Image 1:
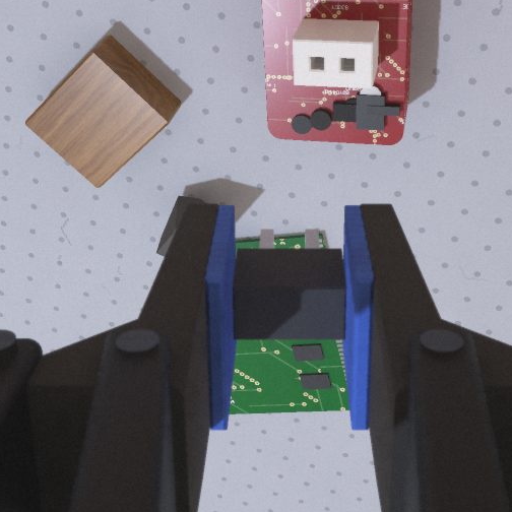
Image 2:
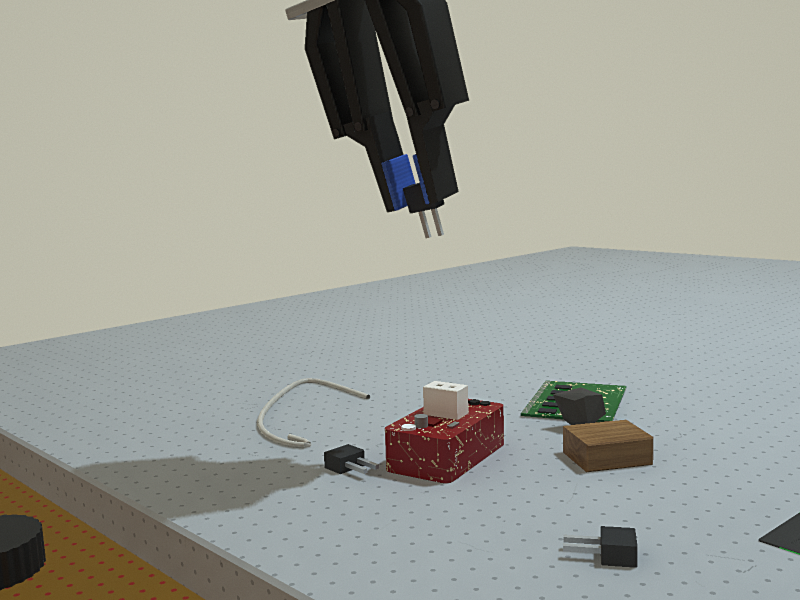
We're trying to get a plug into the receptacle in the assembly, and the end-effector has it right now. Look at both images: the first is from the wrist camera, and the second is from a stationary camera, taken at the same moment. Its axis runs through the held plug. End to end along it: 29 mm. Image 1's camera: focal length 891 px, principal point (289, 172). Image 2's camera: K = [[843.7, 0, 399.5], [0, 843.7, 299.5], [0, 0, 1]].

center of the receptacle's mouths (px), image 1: (332, 64)
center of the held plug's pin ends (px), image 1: (289, 235)
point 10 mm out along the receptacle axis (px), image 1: (326, 80)
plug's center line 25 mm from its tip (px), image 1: (289, 301)
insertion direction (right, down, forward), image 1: [0.18, -0.49, 0.85]
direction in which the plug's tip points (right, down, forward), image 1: [0.00, -0.34, 0.94]
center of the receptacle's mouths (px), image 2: (445, 385)
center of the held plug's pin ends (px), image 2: (434, 236)
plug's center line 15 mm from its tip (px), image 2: (427, 209)
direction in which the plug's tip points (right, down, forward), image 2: [0.27, 0.94, 0.21]
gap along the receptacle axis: 81.9 mm
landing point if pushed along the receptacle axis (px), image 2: (438, 385)
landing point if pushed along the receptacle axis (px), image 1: (346, 61)
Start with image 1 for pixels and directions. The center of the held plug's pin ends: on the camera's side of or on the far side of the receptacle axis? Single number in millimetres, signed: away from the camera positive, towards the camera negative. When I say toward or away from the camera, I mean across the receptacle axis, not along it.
-2.1
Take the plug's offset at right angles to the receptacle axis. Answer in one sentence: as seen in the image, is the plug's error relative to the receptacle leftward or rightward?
Its error is rightward.
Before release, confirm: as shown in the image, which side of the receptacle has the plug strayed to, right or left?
Right
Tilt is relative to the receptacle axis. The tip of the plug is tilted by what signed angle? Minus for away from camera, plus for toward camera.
-12°
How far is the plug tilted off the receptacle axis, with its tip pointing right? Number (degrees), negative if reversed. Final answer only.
-7
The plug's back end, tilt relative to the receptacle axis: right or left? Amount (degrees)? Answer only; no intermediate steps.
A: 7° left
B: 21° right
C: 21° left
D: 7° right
D
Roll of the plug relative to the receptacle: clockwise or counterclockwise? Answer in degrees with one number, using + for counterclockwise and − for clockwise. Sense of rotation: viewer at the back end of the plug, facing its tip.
-1
